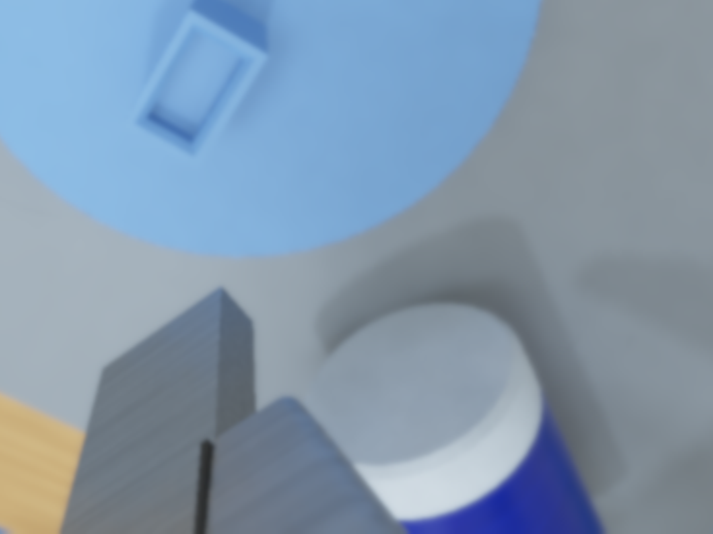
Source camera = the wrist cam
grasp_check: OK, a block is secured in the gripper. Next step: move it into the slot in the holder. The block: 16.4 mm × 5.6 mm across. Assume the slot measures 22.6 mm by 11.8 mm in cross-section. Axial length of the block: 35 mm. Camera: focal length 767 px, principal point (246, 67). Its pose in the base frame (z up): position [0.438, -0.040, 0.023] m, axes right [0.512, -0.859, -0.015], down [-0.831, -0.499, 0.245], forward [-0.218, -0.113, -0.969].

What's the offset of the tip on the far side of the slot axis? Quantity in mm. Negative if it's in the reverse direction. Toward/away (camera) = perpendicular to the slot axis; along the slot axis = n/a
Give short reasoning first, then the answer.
Tip at (177, 342), slot at (193, 91)
Gap along the axis ≈ 86.3 mm
Pushed straight in, it lands at (218, 106)
Its miss has a component of 9.4 px away from the camera
Scale that way ≈ 4.43 px/mm
Offset = 9.4 / 4.43 = 2.1 mm
Answer: 2.1
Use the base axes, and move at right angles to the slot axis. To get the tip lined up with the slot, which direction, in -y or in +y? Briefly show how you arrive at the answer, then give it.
Move right ≈ -5.9 mm, along [0.30, -0.95, 0.00]
Move away from the camera ≈ -2.1 mm, along [-0.95, -0.30, 0.00]
y: -5.9 × -0.95 + -2.1 × -0.3 = 6.2 mm
Answer: +y
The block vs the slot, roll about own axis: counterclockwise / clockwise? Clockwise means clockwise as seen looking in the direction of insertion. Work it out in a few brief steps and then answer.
Across its tip, its midline runs from (161, 325) to (193, 360)
Matched to the slot, that would run from (155, 331) to (200, 353)
So it's rolled about 21° clockwise
Answer: Clockwise
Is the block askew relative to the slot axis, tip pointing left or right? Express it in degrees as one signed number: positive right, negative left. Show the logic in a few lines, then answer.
Tip at (177, 342)
20 mm back along its center line: (158, 493)
If it were straight, that would be at (152, 486)
The difference has a component of 7.4 px right
At about 12.14 px/mm, that's 7.4 / 12.14 = 0.6 mm
Its rear end leans asin(0.6 / 20) = 2° that way, so its tip points left
Answer: -2
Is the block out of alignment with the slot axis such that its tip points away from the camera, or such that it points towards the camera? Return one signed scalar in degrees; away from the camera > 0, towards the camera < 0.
-2
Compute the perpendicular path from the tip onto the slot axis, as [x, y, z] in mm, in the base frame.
[0.2, 6.3, 0.0]
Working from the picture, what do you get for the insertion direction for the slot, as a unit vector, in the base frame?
[0.00, 0.00, -1.00]
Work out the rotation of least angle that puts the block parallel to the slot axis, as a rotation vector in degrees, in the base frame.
[-2, 1, 0]
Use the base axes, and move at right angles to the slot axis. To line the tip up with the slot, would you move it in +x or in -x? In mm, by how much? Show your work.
Move right ≈ -5.9 mm, along [0.30, -0.95, 0.00]
Move away from the camera ≈ -2.1 mm, along [-0.95, -0.30, 0.00]
x: -5.9 × 0.3 + -2.1 × -0.95 = 0.2 mm
Answer: +x, 0.2 mm
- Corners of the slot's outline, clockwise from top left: (196, 33), (244, 61), (191, 147), (144, 120)
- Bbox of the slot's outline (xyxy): [144, 33, 244, 147]
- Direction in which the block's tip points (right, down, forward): [-0.01, -0.28, 0.96]
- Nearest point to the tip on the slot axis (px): (127, 314)
